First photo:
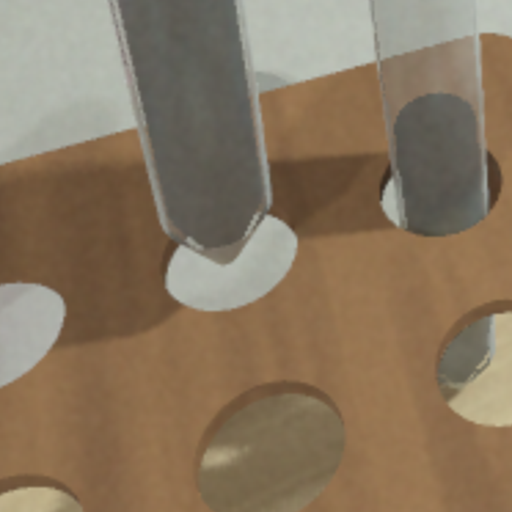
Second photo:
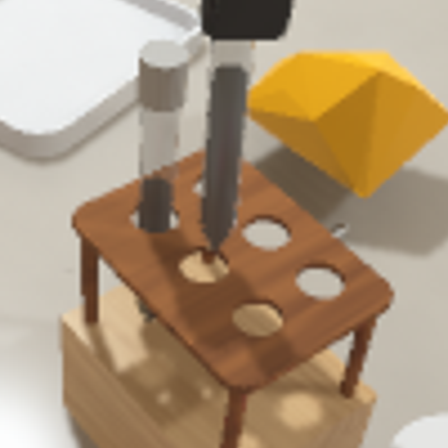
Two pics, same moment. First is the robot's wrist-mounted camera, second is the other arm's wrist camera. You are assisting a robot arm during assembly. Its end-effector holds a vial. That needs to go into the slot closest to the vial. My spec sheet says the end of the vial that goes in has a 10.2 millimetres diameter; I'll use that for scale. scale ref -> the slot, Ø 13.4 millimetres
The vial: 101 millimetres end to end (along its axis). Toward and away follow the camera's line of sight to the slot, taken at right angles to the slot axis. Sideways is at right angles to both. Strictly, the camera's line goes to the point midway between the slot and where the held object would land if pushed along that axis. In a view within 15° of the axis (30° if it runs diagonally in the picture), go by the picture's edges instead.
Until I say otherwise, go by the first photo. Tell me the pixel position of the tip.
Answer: (225, 254)
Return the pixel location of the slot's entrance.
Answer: (230, 252)
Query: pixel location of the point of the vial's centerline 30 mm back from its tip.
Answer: (189, 63)
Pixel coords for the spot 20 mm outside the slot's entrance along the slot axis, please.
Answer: (195, 135)
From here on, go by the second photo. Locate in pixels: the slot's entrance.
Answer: (204, 264)
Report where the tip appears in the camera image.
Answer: (214, 249)
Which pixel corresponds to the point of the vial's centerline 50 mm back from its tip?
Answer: (228, 93)
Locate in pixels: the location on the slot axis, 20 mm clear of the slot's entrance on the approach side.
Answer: (210, 210)
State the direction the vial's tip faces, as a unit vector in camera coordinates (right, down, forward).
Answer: [-0.02, 0.79, 0.62]
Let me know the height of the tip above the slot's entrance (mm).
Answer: 4.3 mm
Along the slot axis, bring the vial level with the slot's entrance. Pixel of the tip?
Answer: (213, 260)
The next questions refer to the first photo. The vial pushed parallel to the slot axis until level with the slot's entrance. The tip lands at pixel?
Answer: (232, 276)
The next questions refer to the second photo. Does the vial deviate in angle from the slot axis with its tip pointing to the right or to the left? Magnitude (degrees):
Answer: right, 1°
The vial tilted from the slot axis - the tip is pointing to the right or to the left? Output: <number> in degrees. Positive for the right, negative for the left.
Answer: 1
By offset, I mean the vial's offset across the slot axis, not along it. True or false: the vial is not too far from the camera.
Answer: False
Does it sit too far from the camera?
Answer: Yes.
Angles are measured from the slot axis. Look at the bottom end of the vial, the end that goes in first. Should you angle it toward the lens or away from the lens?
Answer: away
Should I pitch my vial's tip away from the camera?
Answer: Yes.
